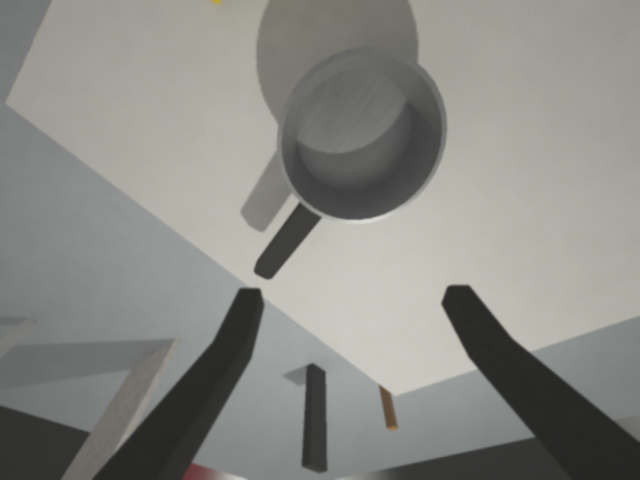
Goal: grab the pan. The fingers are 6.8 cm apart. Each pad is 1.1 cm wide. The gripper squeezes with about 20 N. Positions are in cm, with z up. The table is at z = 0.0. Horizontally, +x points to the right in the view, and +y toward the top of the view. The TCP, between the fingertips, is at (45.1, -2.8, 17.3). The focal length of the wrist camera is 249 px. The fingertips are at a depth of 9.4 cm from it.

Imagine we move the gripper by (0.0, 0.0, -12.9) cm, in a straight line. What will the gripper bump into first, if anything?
The pan
